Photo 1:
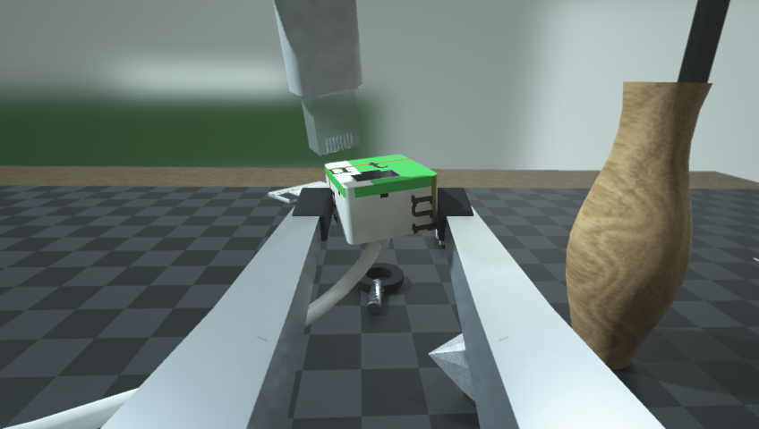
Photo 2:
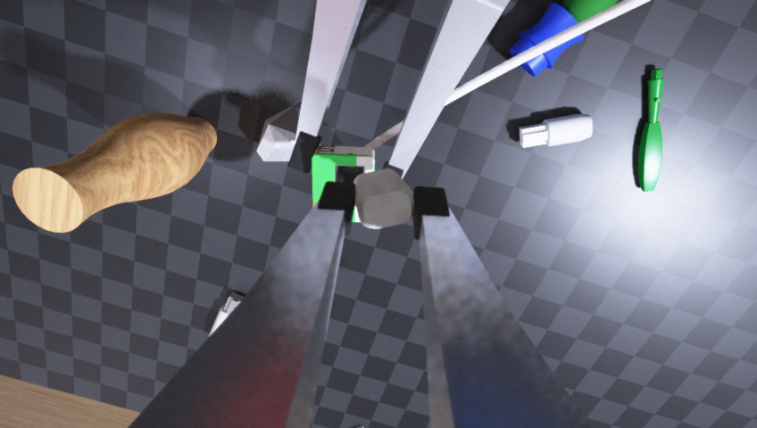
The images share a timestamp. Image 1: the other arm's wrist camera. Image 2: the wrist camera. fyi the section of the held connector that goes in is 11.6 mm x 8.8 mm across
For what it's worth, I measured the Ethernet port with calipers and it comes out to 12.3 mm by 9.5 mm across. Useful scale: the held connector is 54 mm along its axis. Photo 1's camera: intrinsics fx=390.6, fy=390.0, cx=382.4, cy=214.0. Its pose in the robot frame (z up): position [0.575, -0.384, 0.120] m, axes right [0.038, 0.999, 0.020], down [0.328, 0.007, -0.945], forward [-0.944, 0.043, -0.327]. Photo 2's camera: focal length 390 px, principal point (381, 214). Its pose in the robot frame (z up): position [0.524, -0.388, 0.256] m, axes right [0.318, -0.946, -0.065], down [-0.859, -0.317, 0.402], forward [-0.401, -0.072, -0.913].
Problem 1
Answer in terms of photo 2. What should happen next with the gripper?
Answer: Swing the held connector's tail end 2.9 degrees left and 10.4 degrees away from the camera, pivoting on its tip. Turn it 13.0 degrees clockwise, as seen from its tail end. Shift the held connector 10.8 mm left and 1.4 mm away from the camera. Then guide it straight in.
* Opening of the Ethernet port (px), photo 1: (375, 175)
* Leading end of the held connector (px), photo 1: (334, 146)
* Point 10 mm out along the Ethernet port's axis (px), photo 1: (372, 140)
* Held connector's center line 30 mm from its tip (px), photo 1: (318, 21)
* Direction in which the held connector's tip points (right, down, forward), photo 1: [0.06, 0.85, 0.52]
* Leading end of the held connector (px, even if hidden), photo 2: (374, 180)
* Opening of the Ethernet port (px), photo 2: (349, 174)
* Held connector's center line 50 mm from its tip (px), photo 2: (386, 207)
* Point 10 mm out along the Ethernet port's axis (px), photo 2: (347, 181)
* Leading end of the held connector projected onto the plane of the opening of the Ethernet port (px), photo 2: (374, 173)
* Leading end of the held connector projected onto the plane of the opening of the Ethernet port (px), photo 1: (338, 181)
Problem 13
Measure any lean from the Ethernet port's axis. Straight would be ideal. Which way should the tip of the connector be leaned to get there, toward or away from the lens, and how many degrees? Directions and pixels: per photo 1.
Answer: Toward the lens, 10.8°
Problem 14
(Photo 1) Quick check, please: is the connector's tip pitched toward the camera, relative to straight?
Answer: No
